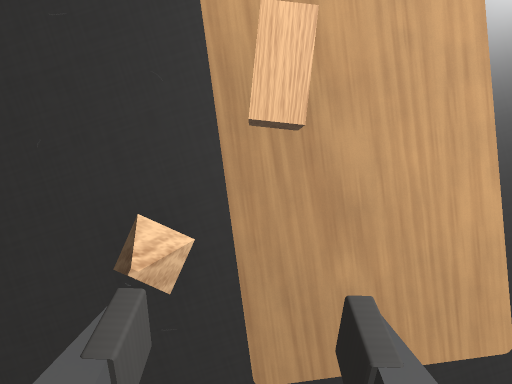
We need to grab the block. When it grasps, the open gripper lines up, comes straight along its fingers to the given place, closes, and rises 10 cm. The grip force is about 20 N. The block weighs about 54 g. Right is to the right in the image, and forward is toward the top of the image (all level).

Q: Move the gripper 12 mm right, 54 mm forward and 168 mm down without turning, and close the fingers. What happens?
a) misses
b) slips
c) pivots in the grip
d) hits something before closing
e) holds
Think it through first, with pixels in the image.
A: Open fingertips: (233, 142) and (297, 145)
Their height above the table: 6 mm
Way in: clear.
Between the pads: nothing. They close 4 mm to the side of it.
Answer: a

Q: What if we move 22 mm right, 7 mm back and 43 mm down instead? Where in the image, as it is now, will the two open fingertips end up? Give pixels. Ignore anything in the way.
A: (243, 284) and (368, 288)

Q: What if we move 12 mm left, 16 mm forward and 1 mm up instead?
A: (96, 253) and (292, 260)
